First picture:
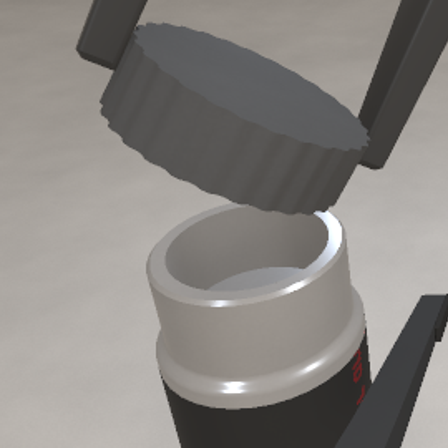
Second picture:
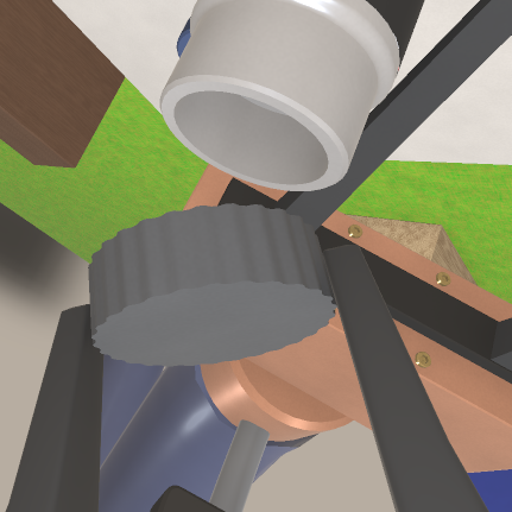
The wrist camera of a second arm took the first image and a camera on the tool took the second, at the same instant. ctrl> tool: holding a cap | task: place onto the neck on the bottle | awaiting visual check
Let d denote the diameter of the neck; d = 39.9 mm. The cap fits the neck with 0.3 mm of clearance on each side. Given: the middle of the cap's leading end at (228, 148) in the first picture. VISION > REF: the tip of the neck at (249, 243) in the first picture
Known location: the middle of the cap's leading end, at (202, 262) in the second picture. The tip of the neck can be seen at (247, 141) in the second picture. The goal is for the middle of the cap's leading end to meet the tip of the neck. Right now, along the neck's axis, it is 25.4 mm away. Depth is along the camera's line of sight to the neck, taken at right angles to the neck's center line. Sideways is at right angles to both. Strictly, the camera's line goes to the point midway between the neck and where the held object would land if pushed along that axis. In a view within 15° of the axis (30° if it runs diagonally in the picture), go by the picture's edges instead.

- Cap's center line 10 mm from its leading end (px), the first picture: (252, 103)
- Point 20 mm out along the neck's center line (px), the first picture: (234, 160)
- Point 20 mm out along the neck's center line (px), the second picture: (209, 227)
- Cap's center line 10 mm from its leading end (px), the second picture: (210, 310)
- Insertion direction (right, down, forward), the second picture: [0.43, -0.85, 0.31]
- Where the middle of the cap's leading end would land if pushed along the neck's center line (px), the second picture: (250, 155)
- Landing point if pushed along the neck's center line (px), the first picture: (249, 258)
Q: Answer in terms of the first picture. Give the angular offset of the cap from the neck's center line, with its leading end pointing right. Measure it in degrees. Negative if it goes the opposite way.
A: -33
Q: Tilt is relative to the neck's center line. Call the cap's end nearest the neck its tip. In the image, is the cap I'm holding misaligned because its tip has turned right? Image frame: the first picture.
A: No
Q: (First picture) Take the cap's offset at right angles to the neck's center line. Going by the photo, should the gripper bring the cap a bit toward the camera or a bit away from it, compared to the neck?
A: A bit away from the camera, 5.5 mm.
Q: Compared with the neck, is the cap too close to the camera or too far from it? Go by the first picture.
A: Too close
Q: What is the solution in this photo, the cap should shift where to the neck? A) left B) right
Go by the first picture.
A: B
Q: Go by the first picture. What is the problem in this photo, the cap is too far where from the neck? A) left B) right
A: A
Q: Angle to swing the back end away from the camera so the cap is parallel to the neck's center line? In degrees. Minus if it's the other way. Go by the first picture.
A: 0
